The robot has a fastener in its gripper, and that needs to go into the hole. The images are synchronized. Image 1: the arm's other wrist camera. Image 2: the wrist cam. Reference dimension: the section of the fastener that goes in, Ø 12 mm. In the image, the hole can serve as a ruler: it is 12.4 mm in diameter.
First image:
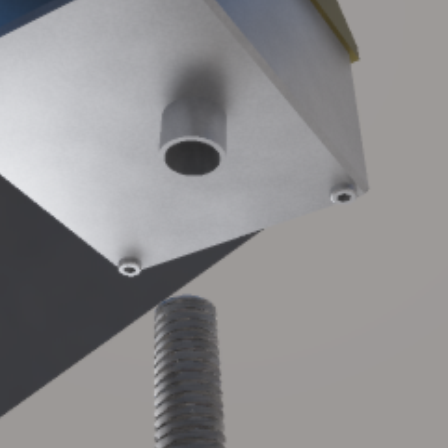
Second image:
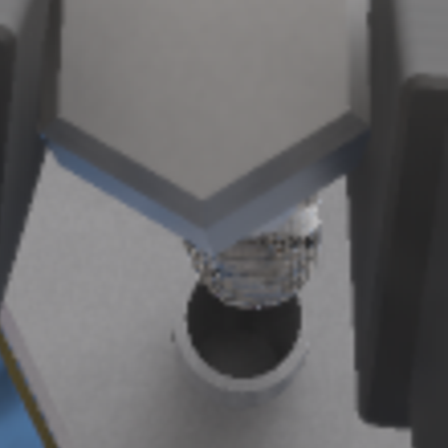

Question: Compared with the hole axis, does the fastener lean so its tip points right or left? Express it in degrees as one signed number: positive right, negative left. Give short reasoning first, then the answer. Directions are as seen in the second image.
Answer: Tip at (255, 242)
50 mm back along its center line: (224, 113)
If it were straight, that would be at (282, 75)
The difference has a component of 57.5 px left
At about 14.86 px/mm, that's 57.5 / 14.86 = 3.9 mm
Its rear end leans asin(3.9 / 50) = 4° that way, so its tip points right
=> 4
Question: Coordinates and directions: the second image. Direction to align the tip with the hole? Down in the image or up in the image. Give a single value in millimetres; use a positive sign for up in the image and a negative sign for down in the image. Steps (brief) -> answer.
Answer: Tip at (255, 242), hole at (243, 316)
Gap along the axis ≈ 36.1 mm
Pushed straight in, it lands at (243, 317)
Its miss has a component of 0.7 px down in the image
Scale that way ≈ 9.85 px/mm
Offset = 0.7 / 9.85 = 0.1 mm
=> 0.1
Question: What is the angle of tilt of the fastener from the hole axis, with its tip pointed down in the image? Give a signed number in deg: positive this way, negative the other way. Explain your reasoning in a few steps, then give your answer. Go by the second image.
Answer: Tip at (255, 242)
50 mm back along its center line: (224, 113)
If it were straight, that would be at (282, 75)
The difference has a component of 37.6 px down in the image
At about 14.78 px/mm, that's 37.6 / 14.78 = 2.5 mm
Its rear end leans asin(2.5 / 50) = 3° that way, so its tip points up in the image
=> -3
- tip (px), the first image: (185, 311)
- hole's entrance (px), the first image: (192, 158)
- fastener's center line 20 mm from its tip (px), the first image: (189, 418)
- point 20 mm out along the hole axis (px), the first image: (188, 237)
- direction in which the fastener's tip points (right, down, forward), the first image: [-0.05, -0.62, 0.78]
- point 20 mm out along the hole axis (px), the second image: (250, 278)
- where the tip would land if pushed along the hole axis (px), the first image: (192, 158)
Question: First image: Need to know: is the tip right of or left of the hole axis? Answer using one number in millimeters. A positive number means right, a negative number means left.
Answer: 0.1
